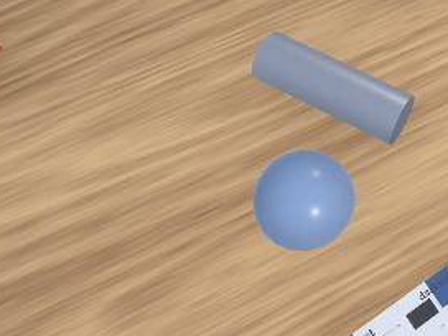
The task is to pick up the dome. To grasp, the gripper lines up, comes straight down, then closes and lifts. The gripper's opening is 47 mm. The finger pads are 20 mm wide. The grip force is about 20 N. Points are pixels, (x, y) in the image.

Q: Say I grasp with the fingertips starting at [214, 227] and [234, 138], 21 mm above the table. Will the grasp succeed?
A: No.
